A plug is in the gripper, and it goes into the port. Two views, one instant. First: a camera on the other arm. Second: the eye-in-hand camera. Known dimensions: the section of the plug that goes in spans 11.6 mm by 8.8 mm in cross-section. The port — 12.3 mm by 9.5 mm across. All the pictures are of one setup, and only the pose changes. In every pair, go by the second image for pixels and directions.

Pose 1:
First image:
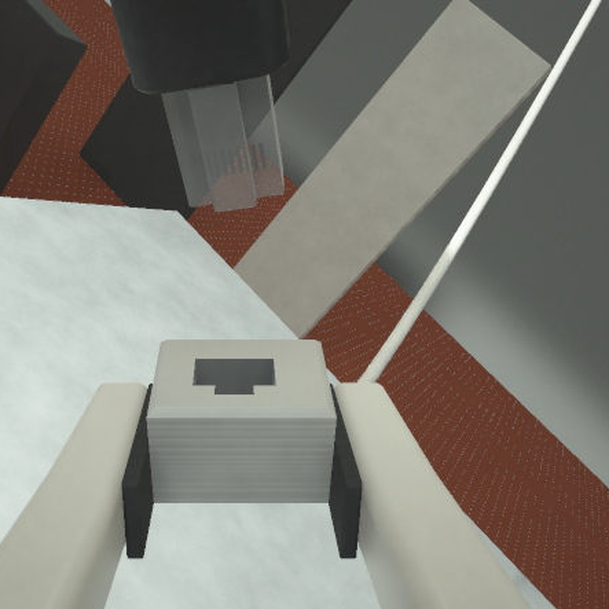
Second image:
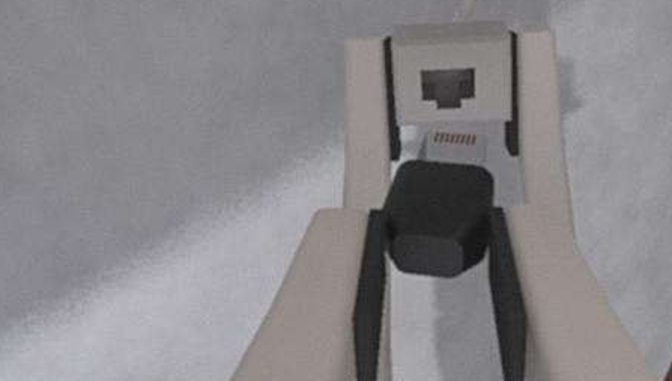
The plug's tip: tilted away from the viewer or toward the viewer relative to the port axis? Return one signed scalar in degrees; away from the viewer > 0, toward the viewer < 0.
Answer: -7
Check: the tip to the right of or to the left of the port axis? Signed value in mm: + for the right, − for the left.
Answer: 0
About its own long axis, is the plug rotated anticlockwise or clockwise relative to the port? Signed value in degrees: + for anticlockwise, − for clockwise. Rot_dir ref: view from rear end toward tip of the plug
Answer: -3
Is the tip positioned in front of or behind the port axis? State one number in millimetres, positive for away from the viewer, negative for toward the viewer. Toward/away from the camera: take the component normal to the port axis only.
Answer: 4
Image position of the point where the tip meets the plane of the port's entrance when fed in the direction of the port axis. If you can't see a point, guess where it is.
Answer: [450, 100]
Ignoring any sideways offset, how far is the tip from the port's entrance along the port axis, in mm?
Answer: 30 mm

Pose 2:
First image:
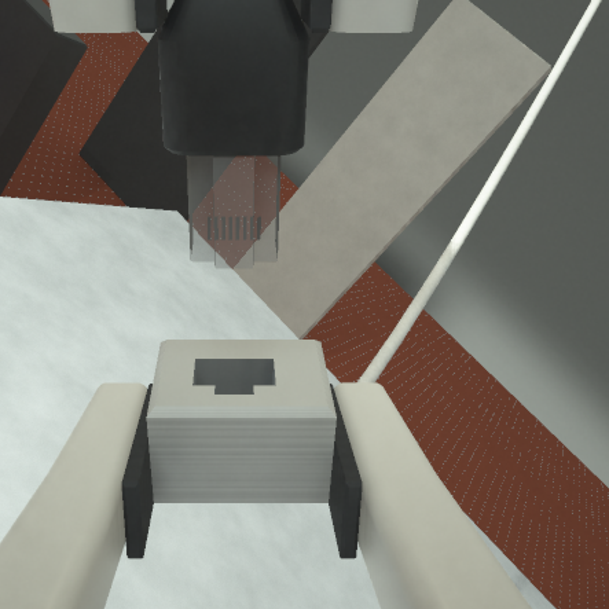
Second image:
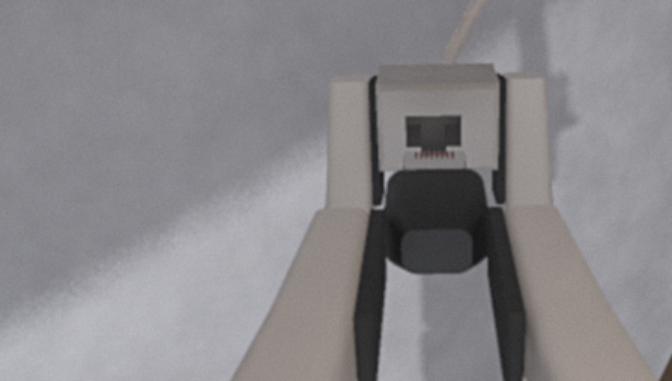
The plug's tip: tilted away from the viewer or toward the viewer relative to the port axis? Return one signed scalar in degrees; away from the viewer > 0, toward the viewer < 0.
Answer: 0
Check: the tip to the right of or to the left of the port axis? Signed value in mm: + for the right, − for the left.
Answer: 0
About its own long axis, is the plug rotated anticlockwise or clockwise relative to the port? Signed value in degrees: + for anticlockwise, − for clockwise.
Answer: 0
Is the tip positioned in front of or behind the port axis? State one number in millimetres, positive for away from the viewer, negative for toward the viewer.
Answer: 0
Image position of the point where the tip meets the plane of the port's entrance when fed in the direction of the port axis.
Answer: [433, 131]
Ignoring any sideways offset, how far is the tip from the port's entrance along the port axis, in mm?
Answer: 20 mm
